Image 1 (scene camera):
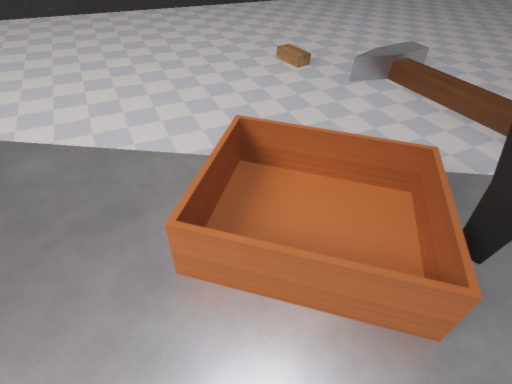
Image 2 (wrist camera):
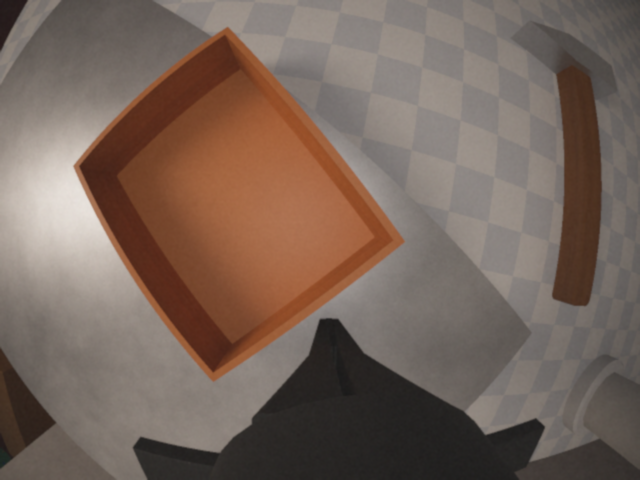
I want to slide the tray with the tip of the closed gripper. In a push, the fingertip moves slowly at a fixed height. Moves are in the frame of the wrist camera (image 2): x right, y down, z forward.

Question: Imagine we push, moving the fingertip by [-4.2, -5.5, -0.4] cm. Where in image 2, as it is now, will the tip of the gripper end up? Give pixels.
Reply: [252, 235]

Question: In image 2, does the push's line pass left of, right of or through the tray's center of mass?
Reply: Through it

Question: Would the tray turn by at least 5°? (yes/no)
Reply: no
